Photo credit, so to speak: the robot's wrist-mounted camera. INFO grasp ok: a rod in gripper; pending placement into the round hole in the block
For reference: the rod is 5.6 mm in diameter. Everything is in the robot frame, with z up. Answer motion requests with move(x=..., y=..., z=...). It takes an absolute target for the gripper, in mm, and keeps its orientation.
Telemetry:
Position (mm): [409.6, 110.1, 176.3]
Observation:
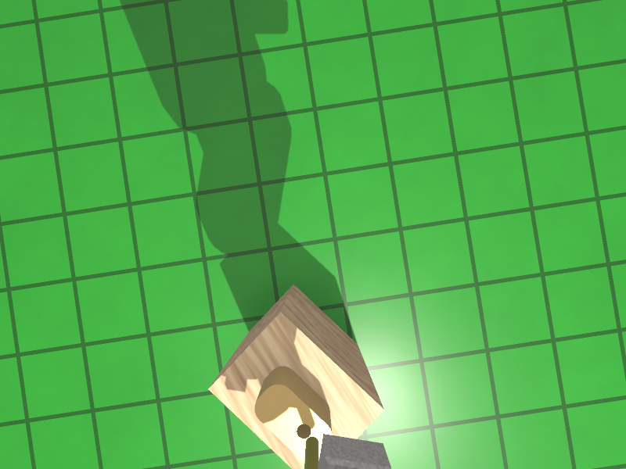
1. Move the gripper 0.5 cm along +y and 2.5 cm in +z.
move(x=409.6, y=115.1, z=201.3)

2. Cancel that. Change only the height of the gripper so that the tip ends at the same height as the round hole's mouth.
move(x=409.6, y=110.1, z=168.8)
